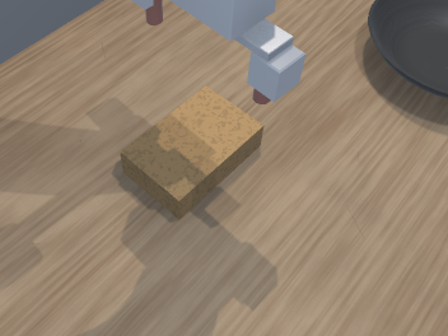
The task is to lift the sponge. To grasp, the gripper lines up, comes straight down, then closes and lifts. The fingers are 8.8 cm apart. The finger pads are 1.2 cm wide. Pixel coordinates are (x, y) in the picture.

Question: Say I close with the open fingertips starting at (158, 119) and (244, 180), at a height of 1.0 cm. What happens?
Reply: It's held firmly, and lifts cleanly.
